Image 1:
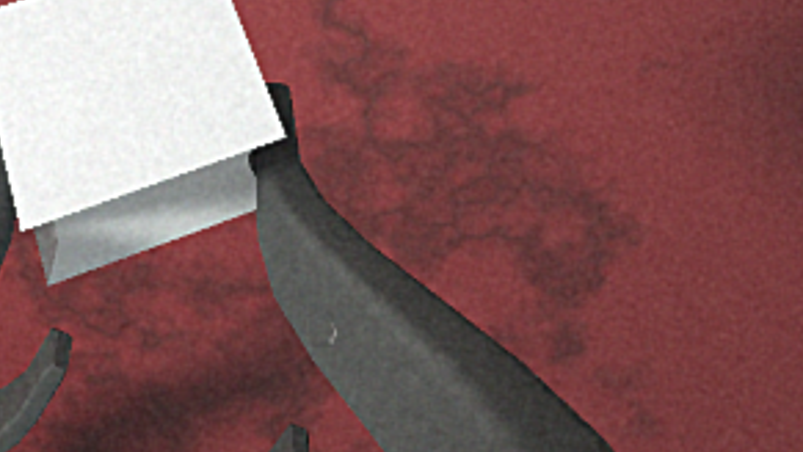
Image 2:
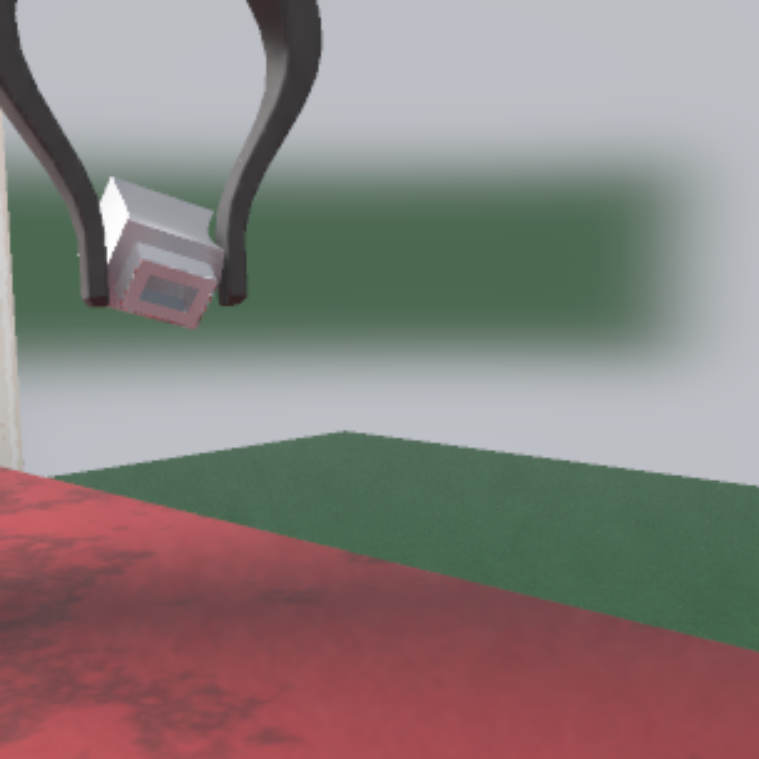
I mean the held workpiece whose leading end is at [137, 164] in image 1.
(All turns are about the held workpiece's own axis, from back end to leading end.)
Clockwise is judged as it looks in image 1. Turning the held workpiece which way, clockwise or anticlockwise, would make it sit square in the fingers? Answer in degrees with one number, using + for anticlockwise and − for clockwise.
-19
